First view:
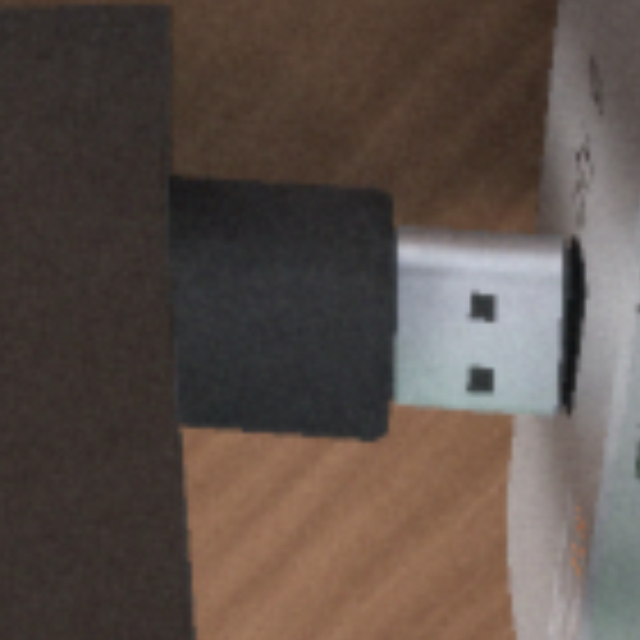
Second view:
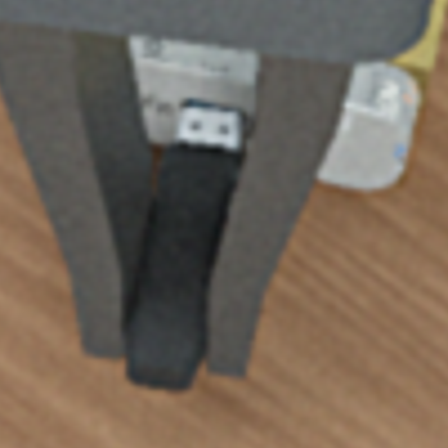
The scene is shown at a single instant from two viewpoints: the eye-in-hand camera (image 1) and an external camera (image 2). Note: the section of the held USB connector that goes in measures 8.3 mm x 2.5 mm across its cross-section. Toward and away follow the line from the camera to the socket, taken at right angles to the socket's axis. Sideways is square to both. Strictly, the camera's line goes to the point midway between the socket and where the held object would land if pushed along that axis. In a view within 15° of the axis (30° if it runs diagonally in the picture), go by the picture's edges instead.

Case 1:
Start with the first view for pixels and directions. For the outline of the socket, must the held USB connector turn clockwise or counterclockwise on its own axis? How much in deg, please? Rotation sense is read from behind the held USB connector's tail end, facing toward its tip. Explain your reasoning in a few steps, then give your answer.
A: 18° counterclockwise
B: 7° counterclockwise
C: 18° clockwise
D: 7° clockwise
Across its tip, its midline runs from [559, 407] to [568, 245]
Matched to the socket, that would run from [558, 397] to [569, 254]
So it's rolled about 7° counterclockwise
Answer: D

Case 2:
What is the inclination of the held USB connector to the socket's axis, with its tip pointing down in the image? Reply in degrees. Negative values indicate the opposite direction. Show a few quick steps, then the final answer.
Tip at [563, 327]
10 mm back along its center line: [318, 310]
If it were straight, that would be at [318, 329]
The difference has a component of 19.3 px up in the image
At about 26.21 px/mm, that's 19.3 / 26.21 = 0.7 mm
Its tail end leans asin(0.7 / 10) = 4° that way, so its tip points down in the image
Answer: 4

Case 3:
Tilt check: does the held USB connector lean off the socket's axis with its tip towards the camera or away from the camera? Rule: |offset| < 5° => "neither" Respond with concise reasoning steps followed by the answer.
If it were straight, the held USB connector would be seen about 79° from end-on
It's seen about 86° from end-on
Its tail end leans 86 - 79 = 7° away from the camera, so its tip points towards the camera
Answer: towards
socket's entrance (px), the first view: [571, 327]
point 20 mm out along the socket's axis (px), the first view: [81, 331]
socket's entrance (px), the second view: [213, 113]
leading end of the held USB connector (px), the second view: [213, 114]
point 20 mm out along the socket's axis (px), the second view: [186, 219]
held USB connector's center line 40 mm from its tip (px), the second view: [162, 360]
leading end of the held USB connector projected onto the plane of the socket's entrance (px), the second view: [213, 113]
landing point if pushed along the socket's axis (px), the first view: [571, 327]

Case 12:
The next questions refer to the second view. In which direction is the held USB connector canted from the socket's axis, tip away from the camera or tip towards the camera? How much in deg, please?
towards, 7°
